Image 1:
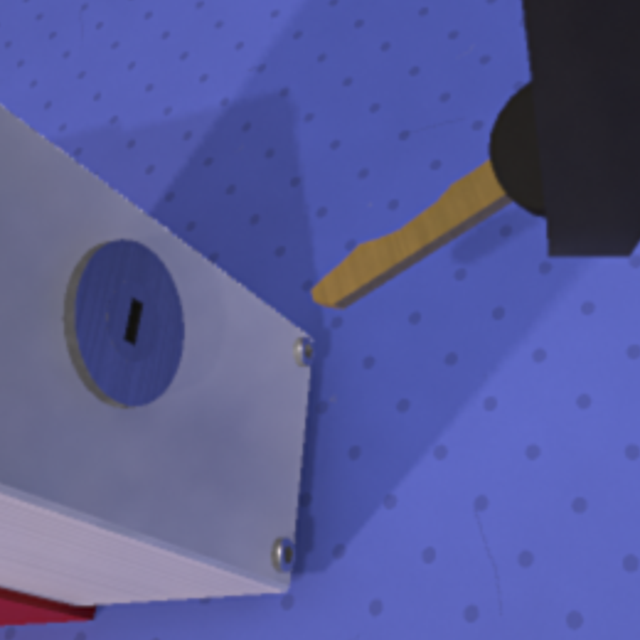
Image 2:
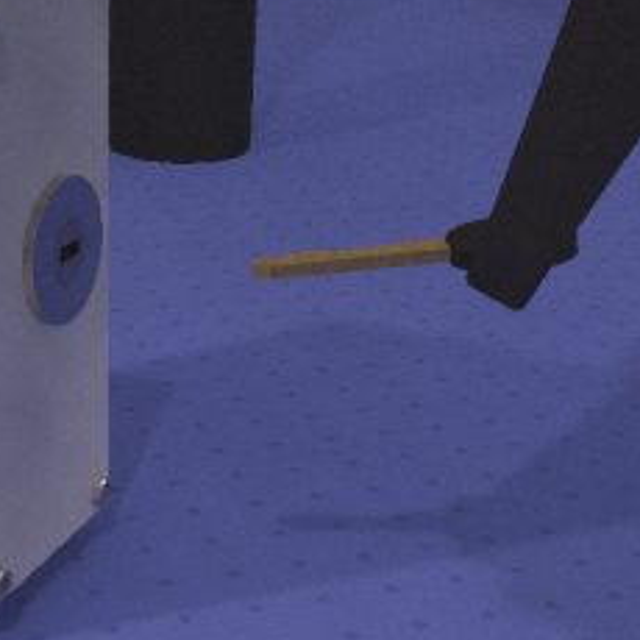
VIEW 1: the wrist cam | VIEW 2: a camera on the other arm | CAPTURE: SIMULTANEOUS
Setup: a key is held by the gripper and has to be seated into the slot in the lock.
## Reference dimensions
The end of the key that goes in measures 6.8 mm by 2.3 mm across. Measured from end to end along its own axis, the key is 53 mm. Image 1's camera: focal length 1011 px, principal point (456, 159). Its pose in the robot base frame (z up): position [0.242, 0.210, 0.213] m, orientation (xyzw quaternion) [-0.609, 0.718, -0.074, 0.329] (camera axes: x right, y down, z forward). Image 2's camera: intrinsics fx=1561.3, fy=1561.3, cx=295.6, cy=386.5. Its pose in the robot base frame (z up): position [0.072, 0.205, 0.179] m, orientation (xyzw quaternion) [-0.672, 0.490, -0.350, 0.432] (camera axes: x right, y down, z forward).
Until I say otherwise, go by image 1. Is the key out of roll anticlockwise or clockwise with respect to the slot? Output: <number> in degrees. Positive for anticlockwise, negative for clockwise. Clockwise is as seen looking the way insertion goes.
0
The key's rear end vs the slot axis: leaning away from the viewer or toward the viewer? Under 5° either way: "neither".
neither
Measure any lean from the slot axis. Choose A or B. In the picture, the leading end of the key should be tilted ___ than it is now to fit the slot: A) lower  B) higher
B
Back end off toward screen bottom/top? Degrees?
Toward screen top, 21°
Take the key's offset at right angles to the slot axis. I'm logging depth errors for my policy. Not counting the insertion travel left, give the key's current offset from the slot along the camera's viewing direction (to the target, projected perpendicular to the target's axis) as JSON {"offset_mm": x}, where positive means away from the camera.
{"offset_mm": -4}
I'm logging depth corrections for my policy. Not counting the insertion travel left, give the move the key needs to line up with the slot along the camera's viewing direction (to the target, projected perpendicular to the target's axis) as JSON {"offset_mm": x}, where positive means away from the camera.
{"offset_mm": 4}
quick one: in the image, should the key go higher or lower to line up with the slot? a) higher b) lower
a
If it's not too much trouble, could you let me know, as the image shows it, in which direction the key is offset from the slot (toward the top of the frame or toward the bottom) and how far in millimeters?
Toward the bottom of the frame, 1 mm
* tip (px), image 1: (317, 298)
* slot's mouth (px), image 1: (133, 321)
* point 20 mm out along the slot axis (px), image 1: (240, 302)
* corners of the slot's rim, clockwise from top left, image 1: (132, 296), (143, 303), (134, 346), (123, 339)
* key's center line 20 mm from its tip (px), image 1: (428, 226)
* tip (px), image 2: (252, 268)
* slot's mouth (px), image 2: (69, 251)
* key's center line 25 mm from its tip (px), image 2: (403, 253)
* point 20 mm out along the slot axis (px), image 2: (174, 267)
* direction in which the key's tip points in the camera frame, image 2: [-0.99, 0.10, 0.05]
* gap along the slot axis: 35 mm
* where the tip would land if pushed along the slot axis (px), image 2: (60, 238)
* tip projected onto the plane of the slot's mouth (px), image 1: (116, 332)
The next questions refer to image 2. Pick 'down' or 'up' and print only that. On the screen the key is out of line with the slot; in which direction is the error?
up
